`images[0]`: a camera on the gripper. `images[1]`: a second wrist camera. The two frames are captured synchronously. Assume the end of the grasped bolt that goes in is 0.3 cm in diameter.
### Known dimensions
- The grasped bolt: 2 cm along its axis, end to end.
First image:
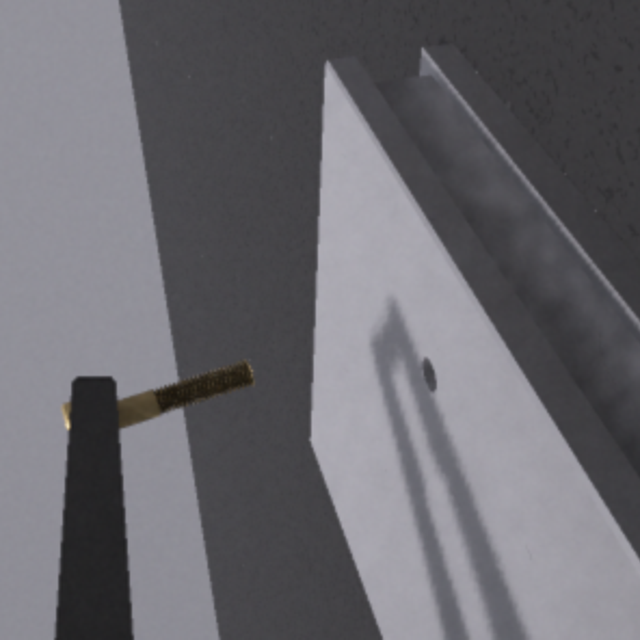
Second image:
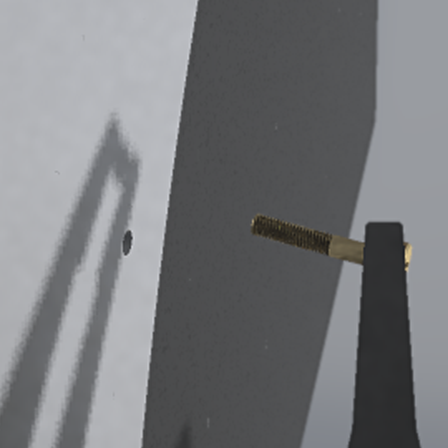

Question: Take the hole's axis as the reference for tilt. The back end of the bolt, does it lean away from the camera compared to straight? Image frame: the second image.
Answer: No

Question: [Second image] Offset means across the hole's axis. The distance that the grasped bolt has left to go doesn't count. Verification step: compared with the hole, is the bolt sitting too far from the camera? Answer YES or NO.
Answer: NO

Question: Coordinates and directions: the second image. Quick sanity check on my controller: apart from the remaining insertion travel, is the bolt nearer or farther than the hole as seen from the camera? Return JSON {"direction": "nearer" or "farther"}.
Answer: {"direction": "nearer"}

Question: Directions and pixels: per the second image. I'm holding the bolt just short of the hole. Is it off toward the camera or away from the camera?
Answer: It's off toward the camera.

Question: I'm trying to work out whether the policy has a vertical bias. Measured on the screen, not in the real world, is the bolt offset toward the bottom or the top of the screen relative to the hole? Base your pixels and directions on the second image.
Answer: Top

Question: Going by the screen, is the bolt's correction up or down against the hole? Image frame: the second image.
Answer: The correction is down on the screen.

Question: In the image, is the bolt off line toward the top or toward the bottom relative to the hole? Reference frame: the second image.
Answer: Toward the top

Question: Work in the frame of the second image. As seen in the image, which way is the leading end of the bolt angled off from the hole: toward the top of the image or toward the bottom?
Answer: top
